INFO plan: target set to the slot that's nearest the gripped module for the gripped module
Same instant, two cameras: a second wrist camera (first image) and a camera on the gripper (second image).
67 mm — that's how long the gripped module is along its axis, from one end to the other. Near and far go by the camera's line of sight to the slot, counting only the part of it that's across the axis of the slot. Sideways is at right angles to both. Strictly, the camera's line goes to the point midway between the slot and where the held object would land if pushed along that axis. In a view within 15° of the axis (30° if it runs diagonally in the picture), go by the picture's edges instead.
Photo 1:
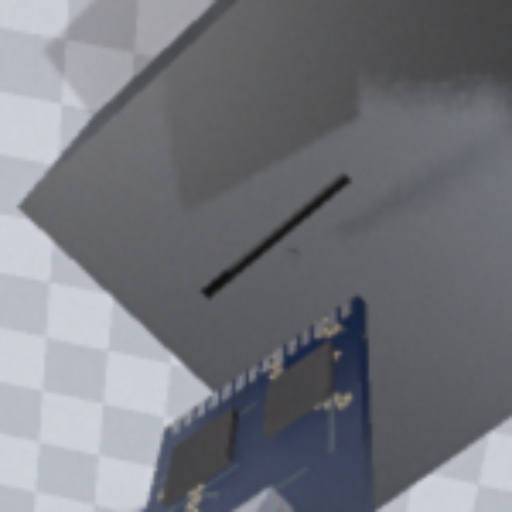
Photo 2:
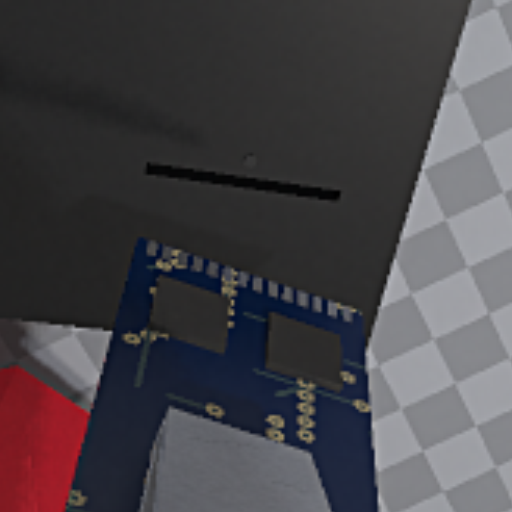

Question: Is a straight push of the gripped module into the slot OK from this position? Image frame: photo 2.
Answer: Not yet. Tilt the gripped module's rear end 8 degrees right and 6 degrees away from the camera, pivoting on its tip. Twist it 7 degrees counterclockwise, as seen from its rear end. Shift the gripped module 2.4 mm right and 5.2 mm away from the camera. Then guide it straight in.
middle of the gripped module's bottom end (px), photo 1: [264, 365]
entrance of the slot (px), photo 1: [274, 237]
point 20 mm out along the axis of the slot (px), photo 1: [244, 306]
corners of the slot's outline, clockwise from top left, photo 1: [199, 290], [343, 171], [352, 180], [208, 299]
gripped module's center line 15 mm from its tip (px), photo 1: [257, 428]
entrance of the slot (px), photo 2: [244, 182]
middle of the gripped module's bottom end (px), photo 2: [249, 279]
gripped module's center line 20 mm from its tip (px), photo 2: [242, 361]
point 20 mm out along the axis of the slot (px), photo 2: [261, 250]
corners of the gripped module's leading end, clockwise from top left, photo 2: [139, 235], [362, 311], [357, 321], [135, 246]
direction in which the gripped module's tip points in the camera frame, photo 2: [0.00, -0.29, 0.96]
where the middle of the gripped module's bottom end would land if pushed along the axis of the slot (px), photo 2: [222, 157]
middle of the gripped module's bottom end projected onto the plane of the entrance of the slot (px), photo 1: [312, 237]

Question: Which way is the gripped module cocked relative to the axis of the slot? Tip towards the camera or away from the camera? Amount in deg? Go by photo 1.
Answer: 8 degrees away

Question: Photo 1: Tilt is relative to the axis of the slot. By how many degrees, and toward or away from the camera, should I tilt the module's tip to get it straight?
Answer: 8 degrees, toward the camera.
